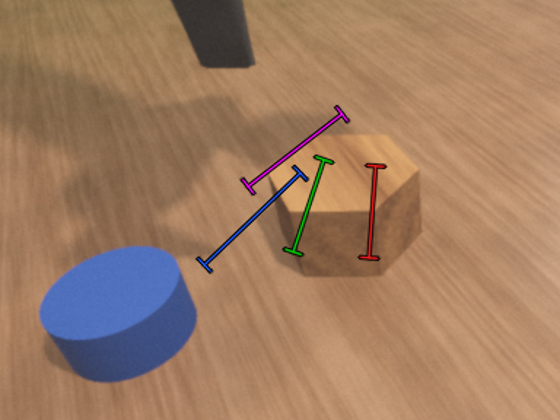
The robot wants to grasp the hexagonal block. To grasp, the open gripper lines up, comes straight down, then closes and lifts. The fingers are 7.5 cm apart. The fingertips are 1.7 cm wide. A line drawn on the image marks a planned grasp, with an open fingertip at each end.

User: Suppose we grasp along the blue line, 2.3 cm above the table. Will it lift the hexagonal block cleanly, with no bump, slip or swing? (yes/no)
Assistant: no
